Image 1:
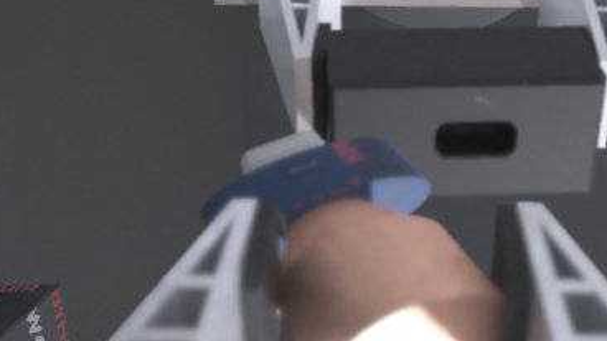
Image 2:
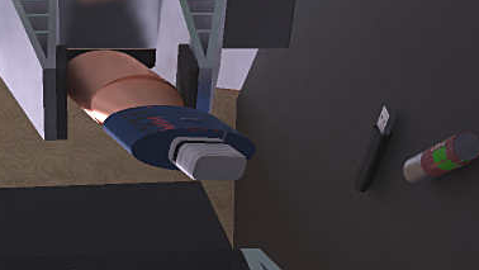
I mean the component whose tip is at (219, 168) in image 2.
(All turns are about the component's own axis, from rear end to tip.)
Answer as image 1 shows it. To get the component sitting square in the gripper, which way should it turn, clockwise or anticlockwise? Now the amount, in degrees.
clockwise, 11°

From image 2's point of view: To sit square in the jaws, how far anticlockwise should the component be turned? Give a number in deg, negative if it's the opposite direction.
+11
